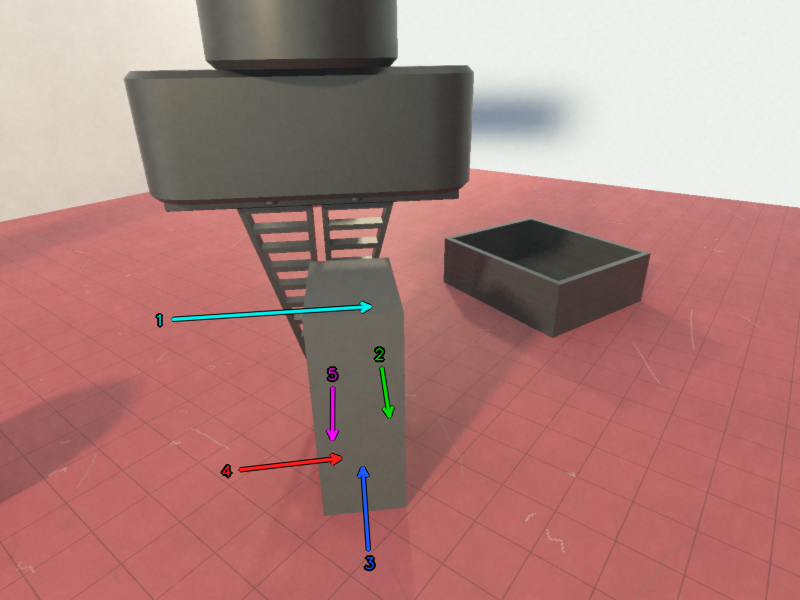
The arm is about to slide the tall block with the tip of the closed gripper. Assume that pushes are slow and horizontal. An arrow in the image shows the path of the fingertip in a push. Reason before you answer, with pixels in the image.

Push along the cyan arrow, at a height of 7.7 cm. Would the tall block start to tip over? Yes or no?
Center of mass: (357, 383)
Path: (173, 319) to (369, 306)
The push is 7.7 cm up, and the edge of the base is 1.6 cm past the center of mass.
Tipping takes table friction over about 0.2, and most tables have more.
Answer: Yes
